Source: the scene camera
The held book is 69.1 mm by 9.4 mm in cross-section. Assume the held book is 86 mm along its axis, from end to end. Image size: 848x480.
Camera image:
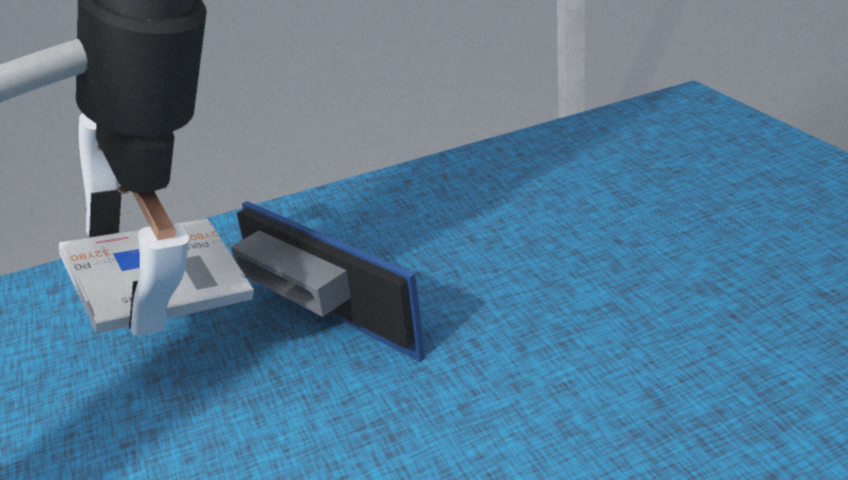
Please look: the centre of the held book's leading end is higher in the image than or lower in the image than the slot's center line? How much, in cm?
Higher, 2.6 cm

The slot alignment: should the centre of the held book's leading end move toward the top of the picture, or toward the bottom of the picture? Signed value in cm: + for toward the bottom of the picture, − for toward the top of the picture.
2.6

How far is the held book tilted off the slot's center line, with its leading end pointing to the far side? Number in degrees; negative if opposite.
-3

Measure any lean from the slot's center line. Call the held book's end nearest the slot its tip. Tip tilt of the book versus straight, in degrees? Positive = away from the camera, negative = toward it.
-3°

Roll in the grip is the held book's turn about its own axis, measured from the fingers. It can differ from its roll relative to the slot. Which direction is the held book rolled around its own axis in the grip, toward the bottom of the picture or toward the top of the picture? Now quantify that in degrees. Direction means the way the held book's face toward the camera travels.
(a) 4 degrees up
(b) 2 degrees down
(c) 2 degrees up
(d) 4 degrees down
a

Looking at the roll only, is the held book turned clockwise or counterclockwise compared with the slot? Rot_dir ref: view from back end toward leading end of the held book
Clockwise

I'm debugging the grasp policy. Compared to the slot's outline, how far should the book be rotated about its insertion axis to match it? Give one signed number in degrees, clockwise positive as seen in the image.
-15°

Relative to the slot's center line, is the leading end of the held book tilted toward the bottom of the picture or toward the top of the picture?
Down

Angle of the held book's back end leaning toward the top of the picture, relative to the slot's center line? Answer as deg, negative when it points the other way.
18

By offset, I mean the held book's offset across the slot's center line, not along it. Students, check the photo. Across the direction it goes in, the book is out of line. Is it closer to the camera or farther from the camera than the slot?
Farther

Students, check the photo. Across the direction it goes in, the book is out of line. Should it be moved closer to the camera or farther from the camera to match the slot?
Closer

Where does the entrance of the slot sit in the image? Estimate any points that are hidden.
(274, 280)

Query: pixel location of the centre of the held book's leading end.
(228, 257)

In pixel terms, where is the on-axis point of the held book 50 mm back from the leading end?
(143, 273)

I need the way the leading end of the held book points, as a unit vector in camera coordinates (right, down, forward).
[0.82, -0.17, 0.55]

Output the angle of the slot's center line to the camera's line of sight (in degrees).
63 degrees

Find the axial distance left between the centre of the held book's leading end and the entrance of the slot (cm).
1.2 cm

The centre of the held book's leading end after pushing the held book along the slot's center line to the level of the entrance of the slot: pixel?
(244, 247)

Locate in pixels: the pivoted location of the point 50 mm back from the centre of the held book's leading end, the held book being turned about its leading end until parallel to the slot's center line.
(156, 298)
